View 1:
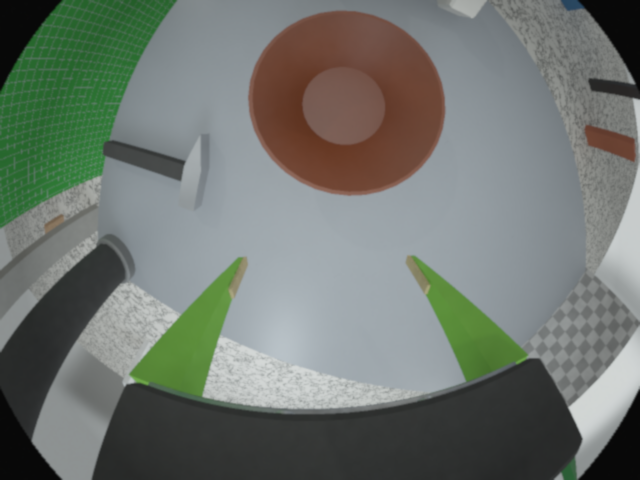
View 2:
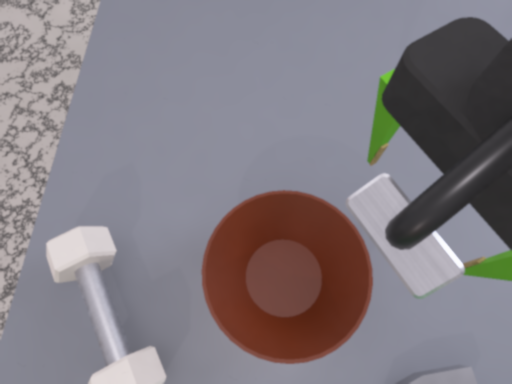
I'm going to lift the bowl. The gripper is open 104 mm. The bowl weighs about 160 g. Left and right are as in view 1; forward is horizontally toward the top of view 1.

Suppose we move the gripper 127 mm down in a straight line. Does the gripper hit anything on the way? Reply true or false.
true
